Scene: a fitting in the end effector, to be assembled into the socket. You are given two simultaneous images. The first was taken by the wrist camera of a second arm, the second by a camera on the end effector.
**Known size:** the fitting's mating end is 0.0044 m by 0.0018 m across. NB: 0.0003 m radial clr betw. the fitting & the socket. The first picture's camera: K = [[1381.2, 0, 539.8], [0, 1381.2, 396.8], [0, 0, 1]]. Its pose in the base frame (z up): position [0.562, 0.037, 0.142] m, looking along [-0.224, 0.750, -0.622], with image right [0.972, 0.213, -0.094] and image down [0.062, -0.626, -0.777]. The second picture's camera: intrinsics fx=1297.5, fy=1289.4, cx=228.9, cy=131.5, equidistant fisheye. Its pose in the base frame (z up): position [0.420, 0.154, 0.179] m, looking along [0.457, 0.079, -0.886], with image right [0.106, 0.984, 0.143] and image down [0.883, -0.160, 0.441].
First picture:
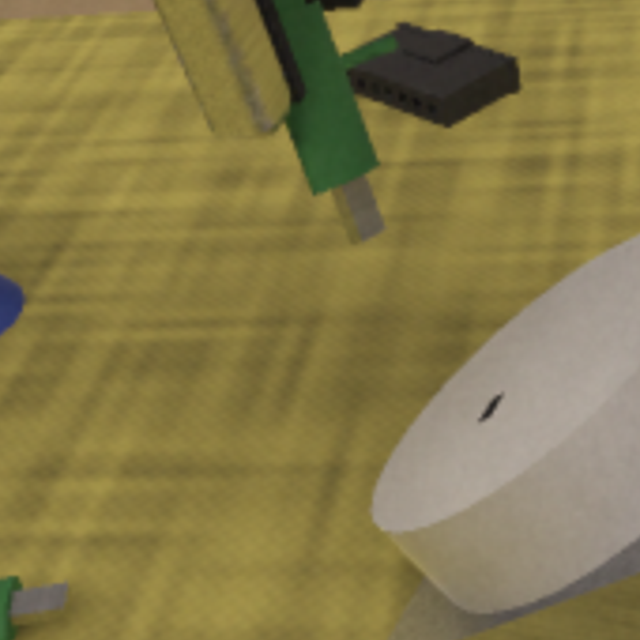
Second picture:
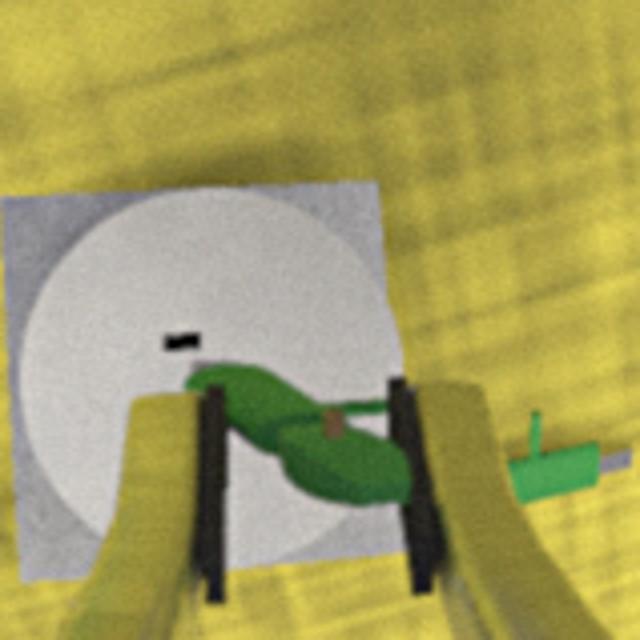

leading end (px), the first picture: (368, 237)
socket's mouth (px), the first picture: (491, 408)
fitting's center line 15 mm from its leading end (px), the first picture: (319, 106)
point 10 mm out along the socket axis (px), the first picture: (434, 346)
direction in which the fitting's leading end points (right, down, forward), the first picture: [0.32, 0.90, 0.30]
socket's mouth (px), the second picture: (182, 342)
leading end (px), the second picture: (208, 366)
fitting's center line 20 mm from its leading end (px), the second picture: (280, 419)
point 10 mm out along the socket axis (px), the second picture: (189, 339)
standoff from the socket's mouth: 24.7 mm
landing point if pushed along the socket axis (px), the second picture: (186, 369)
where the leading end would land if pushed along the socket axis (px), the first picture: (513, 395)
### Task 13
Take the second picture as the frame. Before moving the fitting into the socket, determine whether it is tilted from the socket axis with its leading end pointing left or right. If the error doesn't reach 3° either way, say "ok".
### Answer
left
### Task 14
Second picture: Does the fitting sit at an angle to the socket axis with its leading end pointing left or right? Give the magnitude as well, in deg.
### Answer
14° left
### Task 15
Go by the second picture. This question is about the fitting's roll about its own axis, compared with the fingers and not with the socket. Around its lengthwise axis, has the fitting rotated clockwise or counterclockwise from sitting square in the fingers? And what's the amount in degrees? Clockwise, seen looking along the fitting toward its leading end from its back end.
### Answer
Can't tell exactly from this view: probably between 16° clockwise and 13° counterclockwise. A closer look or another angle would help.
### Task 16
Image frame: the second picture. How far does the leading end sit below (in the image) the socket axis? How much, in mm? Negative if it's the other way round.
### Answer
+3.6
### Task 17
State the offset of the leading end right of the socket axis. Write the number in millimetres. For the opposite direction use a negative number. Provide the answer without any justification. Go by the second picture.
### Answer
+0.6
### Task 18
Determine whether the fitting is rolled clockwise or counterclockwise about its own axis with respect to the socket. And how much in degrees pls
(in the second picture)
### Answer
Can't tell exactly from this view: probably between 15° clockwise and 14° counterclockwise. I'd look again from closer, or from another side.
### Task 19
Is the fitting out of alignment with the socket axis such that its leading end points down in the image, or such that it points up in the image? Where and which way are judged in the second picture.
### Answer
up
